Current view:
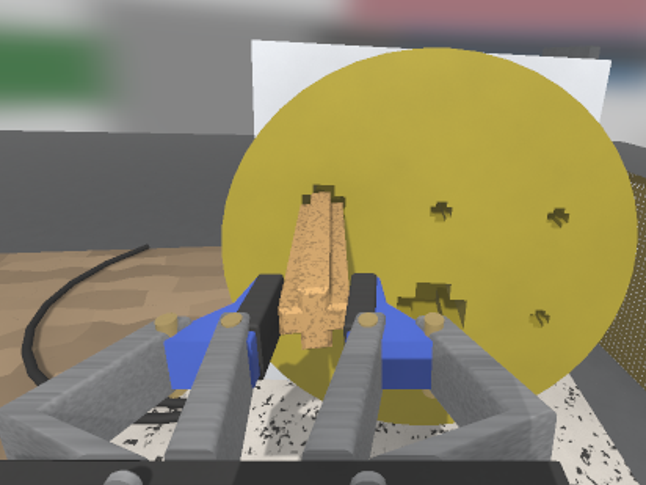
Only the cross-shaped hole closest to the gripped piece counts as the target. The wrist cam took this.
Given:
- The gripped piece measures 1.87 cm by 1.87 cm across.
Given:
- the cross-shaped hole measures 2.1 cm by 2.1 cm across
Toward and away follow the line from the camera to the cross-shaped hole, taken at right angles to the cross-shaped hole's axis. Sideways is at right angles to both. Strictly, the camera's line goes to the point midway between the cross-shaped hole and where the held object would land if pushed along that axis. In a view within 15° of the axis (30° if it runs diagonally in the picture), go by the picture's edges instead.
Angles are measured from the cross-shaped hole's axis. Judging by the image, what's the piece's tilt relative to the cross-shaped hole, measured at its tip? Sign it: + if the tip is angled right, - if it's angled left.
-7°
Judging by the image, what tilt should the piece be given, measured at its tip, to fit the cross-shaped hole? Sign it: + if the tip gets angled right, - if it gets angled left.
7°
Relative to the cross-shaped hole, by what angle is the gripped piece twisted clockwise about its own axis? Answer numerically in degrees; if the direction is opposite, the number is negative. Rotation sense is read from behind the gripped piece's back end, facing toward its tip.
-3
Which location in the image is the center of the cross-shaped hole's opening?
(323, 205)
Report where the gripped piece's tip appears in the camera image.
(322, 211)
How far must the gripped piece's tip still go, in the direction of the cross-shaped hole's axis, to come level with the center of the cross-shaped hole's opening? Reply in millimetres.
8.2 mm
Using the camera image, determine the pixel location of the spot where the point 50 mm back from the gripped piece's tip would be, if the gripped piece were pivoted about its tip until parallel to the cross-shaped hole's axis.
(297, 270)
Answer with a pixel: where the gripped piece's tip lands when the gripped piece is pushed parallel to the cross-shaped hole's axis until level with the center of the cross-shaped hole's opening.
(324, 204)
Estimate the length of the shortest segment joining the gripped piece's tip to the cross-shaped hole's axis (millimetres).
1.0 mm
